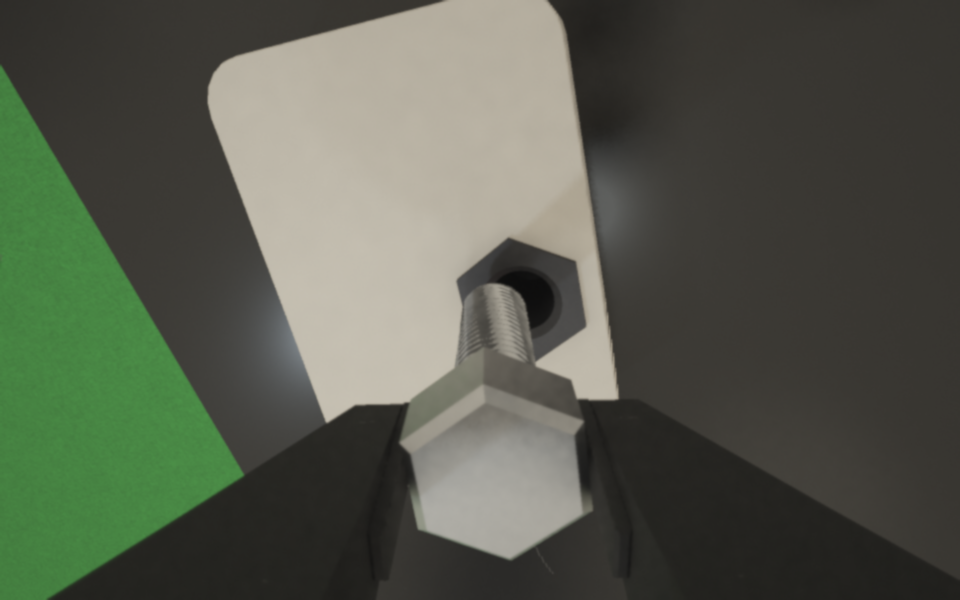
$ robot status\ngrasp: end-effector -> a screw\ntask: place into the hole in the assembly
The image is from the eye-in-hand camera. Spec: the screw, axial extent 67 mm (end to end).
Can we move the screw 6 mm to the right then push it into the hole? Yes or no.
No. Swing the screw's back end 6.3° to the left and 7.0° further from the camera, pivoting on its tip. Then make that move, and guide it straight in.
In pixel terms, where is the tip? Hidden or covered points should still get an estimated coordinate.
(493, 312)
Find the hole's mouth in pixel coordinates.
(521, 304)
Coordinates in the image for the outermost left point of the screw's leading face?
(464, 306)
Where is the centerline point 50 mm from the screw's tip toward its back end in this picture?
(496, 419)
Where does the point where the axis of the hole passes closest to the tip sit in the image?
(518, 319)
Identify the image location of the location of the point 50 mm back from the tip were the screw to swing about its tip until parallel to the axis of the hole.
(456, 442)
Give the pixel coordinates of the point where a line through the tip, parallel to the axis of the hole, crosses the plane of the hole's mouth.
(497, 298)
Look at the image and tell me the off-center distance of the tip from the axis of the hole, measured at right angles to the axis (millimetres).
6 mm
